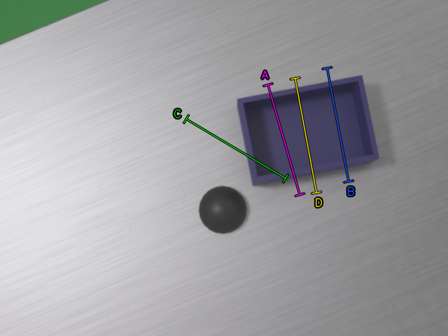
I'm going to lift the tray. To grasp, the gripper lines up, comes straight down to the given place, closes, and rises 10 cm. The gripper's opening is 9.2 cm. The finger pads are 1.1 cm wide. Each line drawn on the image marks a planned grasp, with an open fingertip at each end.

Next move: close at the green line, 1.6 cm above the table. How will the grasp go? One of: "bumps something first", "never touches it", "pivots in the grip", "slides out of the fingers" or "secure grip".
bumps something first
